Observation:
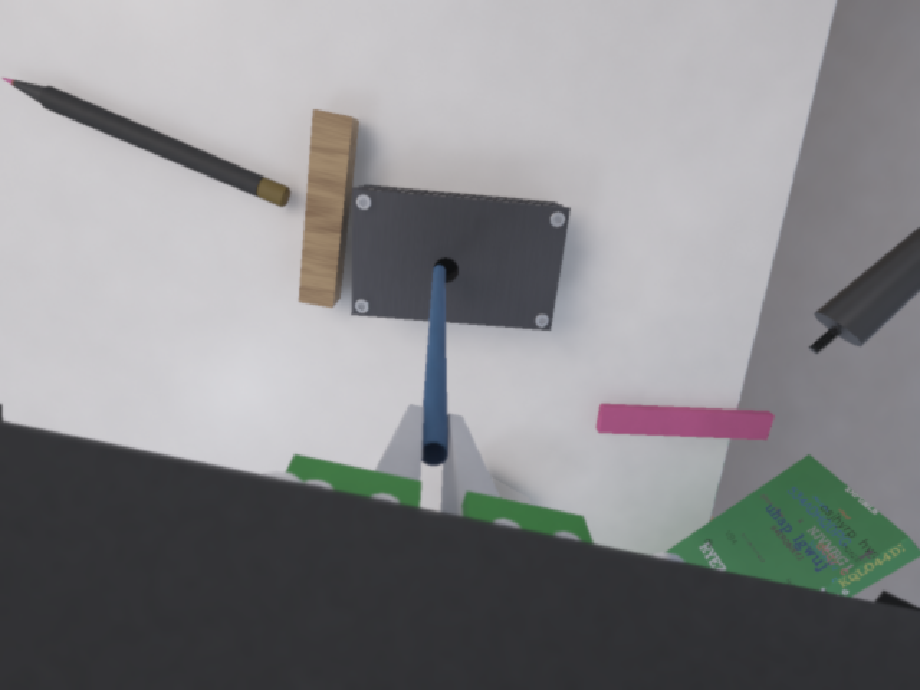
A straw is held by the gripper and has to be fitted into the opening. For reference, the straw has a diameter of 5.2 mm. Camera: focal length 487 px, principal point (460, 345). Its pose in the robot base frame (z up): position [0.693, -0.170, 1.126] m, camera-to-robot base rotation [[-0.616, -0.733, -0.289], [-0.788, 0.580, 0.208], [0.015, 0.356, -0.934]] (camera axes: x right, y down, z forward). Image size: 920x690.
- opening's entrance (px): (445, 270)
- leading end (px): (439, 270)
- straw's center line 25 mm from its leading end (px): (438, 284)
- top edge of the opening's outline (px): (445, 257)
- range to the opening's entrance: 22.9 cm
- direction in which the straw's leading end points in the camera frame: [-0.04, -0.36, 0.93]
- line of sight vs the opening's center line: 12°
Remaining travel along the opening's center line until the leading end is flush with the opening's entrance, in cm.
Hard to tell from nearly end-on: about 0.00 to 2.10 cm. A side view would help.
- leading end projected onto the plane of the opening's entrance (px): (439, 267)
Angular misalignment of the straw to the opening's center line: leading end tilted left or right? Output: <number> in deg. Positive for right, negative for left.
-1
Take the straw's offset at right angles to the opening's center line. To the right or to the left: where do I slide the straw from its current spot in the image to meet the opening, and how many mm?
To the right, 2.9 mm
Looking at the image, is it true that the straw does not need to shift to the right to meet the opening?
No
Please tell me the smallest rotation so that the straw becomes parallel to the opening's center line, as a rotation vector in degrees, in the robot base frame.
[-1, 1, 0]
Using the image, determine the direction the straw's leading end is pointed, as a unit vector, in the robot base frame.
[0.02, 0.01, -1.00]
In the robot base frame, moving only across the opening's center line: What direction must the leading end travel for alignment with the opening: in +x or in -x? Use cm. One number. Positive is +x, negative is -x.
-0.29
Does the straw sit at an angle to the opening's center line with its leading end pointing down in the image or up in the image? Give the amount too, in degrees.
1° up
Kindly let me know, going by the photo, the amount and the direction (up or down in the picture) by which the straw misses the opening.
Up, 1.4 mm
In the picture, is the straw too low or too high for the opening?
It's too high in the picture.
